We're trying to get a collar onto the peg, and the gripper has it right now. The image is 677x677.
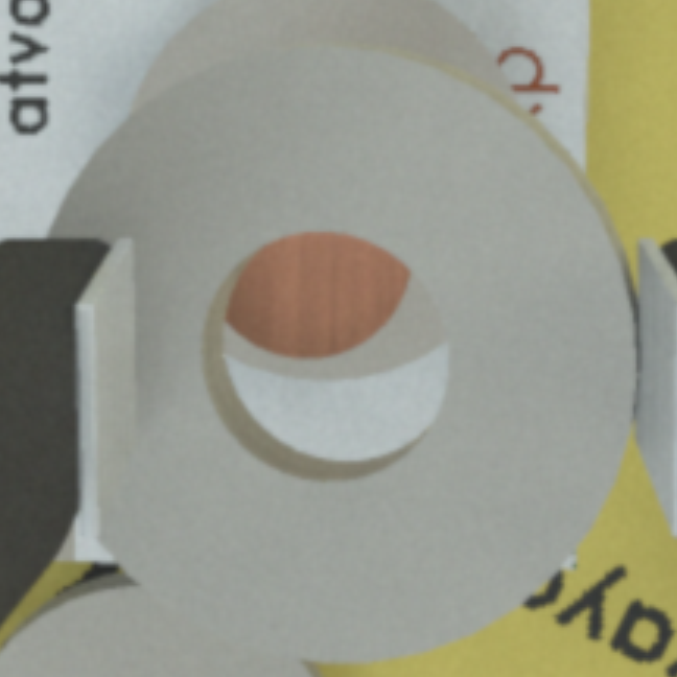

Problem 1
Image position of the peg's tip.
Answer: (306, 254)
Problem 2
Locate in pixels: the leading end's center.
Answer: (341, 340)
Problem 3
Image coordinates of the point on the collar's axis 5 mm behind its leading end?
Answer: (325, 355)
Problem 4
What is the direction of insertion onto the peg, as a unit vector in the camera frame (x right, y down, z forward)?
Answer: [0.00, -0.07, 1.00]
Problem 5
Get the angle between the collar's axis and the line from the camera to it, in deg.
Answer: 17
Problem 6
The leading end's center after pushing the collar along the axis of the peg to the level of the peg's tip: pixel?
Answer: (345, 301)
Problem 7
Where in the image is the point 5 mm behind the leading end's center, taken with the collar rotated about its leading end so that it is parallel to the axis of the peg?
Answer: (339, 355)
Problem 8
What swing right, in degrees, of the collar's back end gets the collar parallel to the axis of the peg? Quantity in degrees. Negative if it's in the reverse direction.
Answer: +11
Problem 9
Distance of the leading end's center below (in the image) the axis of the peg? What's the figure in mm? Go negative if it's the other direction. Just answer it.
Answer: +3.7
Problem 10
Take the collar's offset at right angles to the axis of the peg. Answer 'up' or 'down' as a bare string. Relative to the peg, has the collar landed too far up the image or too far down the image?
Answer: down
